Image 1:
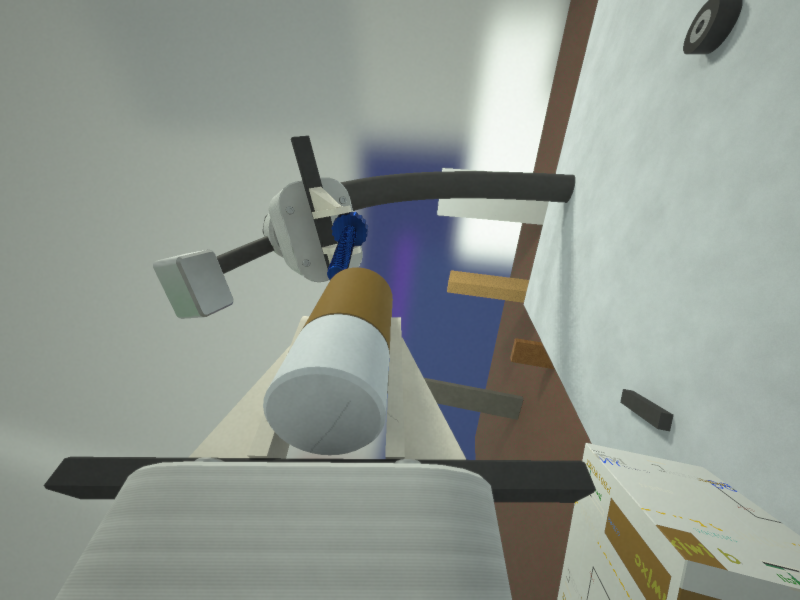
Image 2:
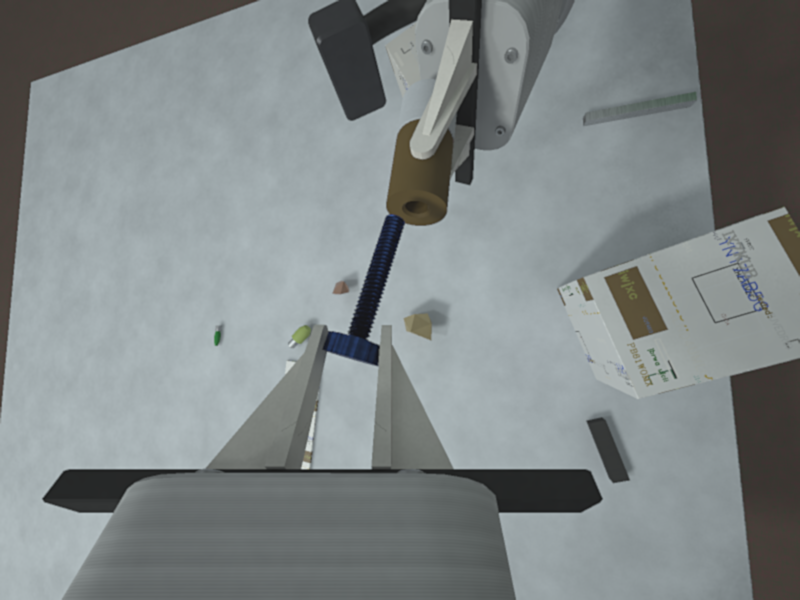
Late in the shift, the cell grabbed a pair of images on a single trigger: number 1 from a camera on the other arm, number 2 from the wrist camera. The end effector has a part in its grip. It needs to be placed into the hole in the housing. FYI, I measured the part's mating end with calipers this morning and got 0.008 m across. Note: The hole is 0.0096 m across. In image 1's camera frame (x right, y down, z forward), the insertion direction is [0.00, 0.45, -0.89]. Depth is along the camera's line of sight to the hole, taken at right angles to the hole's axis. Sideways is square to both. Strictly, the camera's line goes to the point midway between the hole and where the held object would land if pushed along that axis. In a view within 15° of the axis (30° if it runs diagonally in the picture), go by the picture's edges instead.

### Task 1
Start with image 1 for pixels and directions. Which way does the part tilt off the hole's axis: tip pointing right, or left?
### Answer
right

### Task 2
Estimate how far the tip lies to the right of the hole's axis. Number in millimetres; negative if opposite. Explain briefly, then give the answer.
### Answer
Tip at (336, 275), hole at (359, 299)
Gap along the axis ≈ 11.3 mm
Pushed straight in, it lands at (330, 286)
Its miss has a component of 31.4 px left
Scale that way ≈ 2.73 px/mm
Offset = 31.4 / 2.73 = 11.5 mm
Answer: -11.5

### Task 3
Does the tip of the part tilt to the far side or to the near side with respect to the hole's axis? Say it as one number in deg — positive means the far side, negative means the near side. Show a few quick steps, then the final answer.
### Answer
Tip at (336, 275)
50 mm back along its center line: (350, 229)
If it were straight, that would be at (354, 242)
The difference has a component of 10.3 px to the near side
At about 1.75 px/mm, that's 10.3 / 1.75 = 5.9 mm
Its tail end leans asin(5.9 / 50) = 7° that way, so its tip points to the far side
Answer: 7

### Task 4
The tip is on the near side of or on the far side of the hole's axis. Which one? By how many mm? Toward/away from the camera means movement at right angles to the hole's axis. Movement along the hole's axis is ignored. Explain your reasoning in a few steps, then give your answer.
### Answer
Image 1: tip at (336, 275), hole at (359, 299)
Image 2: tip at (395, 220), hole at (416, 209)
Let g be the gap along the axis, d the offset away from image 1's camera, and s the offset to the right in image 1
s ≈ -11.5 mm
In image 1 it looks 6.7 mm out along the axis: 0.46 g - 0.88 d - 0.1 s = 6.7
In image 2 it looks 4.5 mm out along the axis: 0.84 g - 0.33 d + 0.44 s = 4.5
Solving: g = 11.2 mm, d = -0.5 mm
Answer: 0.5 mm to the near side
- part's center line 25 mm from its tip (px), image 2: (375, 281)
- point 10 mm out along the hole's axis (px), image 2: (413, 231)
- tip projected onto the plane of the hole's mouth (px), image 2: (399, 193)

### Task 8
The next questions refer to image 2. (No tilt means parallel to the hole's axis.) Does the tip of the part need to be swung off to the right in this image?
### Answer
No.
